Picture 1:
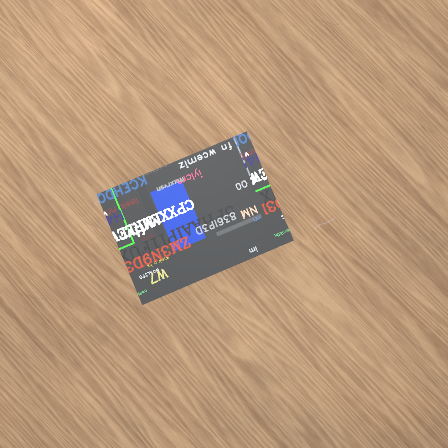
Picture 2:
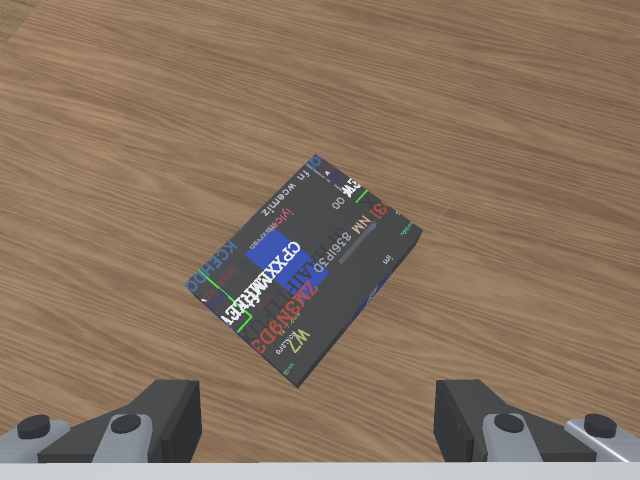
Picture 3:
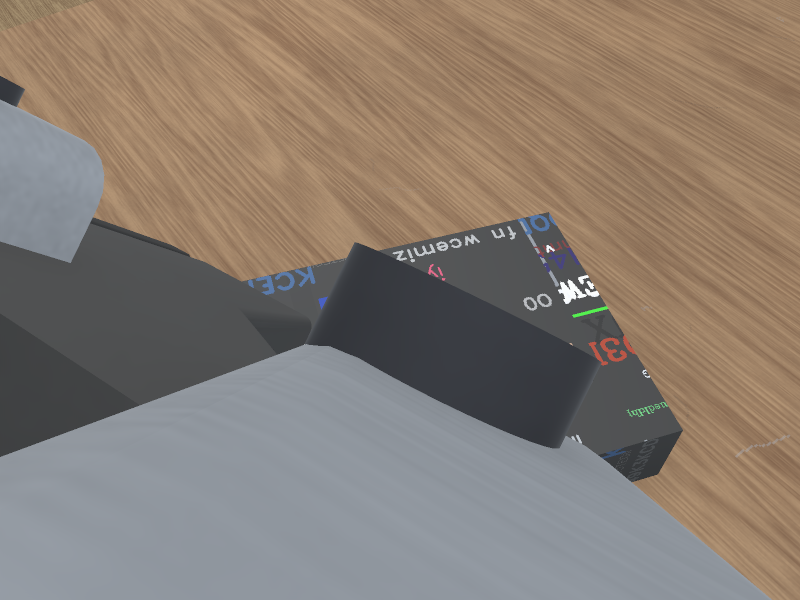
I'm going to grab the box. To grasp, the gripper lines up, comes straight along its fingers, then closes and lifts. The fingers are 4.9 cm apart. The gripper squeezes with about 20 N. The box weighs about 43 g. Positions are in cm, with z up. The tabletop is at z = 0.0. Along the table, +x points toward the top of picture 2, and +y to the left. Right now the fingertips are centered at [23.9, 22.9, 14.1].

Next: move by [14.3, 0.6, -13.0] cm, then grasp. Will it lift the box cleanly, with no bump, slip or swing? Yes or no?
No

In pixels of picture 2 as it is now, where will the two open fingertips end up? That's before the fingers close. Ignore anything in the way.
[266, 163] and [348, 163]

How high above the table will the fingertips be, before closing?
1.1 cm

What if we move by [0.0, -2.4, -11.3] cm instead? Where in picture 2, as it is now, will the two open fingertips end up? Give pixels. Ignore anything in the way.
[317, 420] and [429, 420]

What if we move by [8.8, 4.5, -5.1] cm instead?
[140, 172] and [266, 172]

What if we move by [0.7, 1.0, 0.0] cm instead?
[156, 370] and [383, 369]
